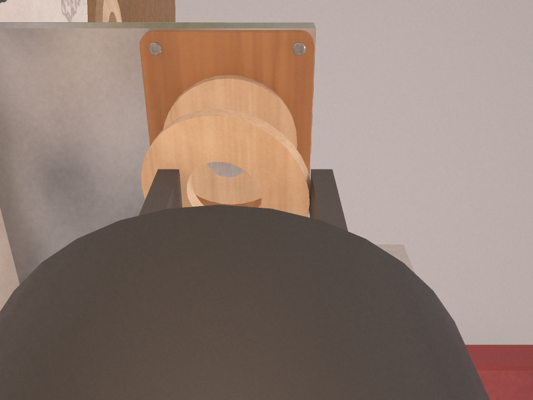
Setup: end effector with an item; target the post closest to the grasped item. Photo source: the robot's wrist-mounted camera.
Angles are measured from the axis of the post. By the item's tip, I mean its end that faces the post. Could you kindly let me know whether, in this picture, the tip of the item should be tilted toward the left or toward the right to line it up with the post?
The tip should be tilted toward the left.
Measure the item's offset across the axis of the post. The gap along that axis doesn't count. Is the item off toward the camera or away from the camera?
toward the camera
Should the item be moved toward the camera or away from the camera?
away from the camera
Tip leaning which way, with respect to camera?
Toward the camera.
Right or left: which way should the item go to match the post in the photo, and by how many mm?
Left, 1.3 mm
